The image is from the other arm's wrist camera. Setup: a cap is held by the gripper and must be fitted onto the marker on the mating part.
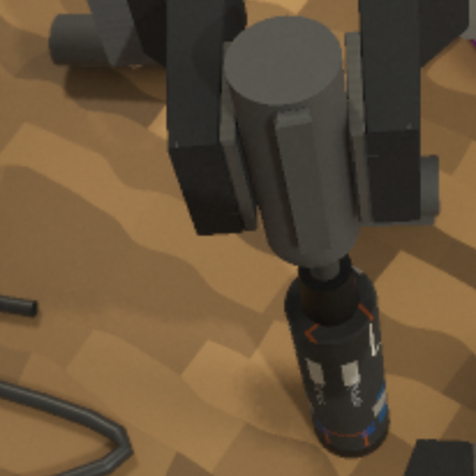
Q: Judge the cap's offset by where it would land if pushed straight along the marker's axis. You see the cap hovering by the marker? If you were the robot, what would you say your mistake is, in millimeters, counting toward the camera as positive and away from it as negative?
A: +3 mm

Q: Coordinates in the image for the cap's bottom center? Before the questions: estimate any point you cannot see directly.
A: (312, 227)

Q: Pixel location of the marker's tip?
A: (320, 242)

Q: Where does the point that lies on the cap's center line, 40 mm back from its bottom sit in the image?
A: (283, 63)

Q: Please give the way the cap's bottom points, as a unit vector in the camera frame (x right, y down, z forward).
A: [0.04, 0.41, 0.91]

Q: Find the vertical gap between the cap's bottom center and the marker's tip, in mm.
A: 9 mm

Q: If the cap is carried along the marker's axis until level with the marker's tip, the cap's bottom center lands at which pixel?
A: (318, 257)
